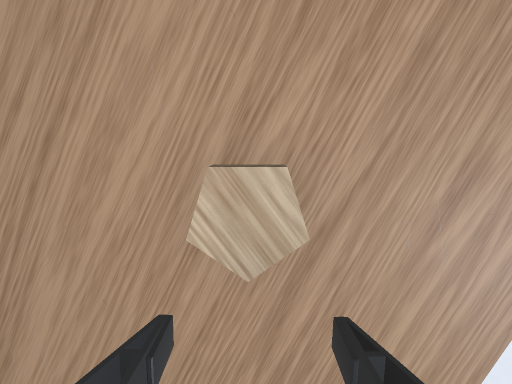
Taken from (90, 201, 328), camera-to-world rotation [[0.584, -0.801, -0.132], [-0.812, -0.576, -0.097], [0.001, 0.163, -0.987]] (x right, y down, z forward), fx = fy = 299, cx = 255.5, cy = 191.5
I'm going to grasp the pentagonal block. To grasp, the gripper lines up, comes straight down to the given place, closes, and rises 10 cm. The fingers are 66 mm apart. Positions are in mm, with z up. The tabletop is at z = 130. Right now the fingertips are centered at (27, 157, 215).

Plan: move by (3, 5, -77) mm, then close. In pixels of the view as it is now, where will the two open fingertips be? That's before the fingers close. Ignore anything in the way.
(200, 250) and (299, 252)

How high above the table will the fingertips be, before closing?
8 mm

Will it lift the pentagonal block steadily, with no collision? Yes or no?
No

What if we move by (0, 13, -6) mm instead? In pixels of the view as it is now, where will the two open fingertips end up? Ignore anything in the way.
(151, 305) and (304, 307)

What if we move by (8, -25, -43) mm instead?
(238, 295) and (355, 297)
